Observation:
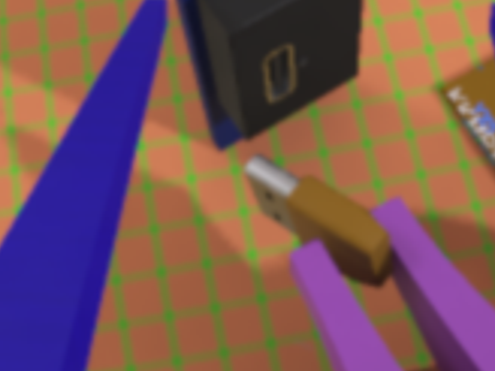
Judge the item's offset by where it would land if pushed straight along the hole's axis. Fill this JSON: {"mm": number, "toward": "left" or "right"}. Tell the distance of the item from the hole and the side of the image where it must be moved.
{"mm": 16.0, "toward": "right"}
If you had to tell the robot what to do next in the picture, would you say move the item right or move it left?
I'd say move it right.
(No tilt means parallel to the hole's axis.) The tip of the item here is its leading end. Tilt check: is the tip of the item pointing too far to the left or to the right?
left
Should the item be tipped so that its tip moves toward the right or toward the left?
Its tip should move toward the right.
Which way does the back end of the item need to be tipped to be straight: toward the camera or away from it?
The back end needs to be tipped away from the camera.
